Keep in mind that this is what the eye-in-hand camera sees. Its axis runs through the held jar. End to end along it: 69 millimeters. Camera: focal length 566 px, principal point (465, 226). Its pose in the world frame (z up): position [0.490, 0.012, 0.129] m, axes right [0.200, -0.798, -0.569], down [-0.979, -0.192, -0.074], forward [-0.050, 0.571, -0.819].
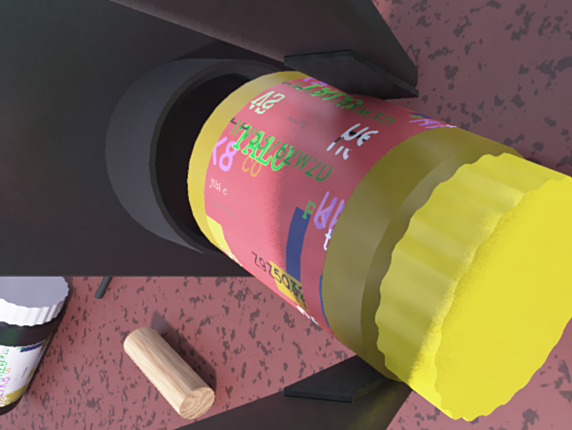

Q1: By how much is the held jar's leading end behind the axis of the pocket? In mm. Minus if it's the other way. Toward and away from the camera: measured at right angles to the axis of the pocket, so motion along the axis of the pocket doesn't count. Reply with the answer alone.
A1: -12.6
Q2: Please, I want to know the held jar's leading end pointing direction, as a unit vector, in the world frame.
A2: [0.18, 0.98, 0.00]
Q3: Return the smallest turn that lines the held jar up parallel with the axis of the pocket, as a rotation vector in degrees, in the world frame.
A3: [0, 0, 11]
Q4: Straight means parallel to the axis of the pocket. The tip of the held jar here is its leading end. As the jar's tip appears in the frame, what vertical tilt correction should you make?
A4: Tip tilted down
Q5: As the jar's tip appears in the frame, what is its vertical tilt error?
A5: Tip tilted up
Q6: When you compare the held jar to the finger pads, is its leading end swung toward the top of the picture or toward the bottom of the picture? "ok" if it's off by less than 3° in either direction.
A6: up
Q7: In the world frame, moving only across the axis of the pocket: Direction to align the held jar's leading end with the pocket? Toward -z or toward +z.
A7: -z
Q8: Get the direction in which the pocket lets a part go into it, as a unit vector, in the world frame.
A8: [-0.01, 1.00, 0.00]
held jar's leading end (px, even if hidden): (281, 168)
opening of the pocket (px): (252, 163)
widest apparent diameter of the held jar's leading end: 179 px
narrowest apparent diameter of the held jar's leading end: 149 px
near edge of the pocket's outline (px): (165, 146)
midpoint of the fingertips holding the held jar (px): (391, 226)
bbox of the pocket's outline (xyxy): [163, 73, 321, 248]
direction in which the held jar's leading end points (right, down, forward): [-0.75, -0.37, 0.55]
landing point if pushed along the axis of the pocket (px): (209, 154)
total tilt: 11°
